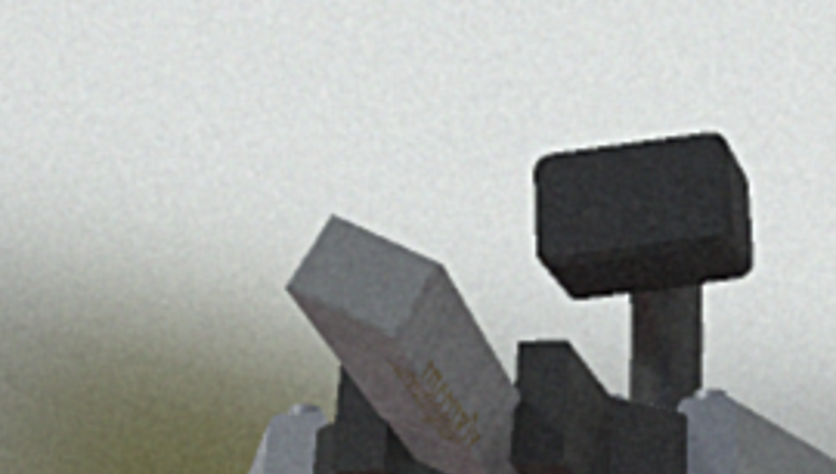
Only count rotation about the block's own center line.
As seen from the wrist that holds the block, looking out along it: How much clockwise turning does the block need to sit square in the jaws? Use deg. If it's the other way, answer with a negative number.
27
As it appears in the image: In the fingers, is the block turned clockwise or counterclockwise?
Clockwise
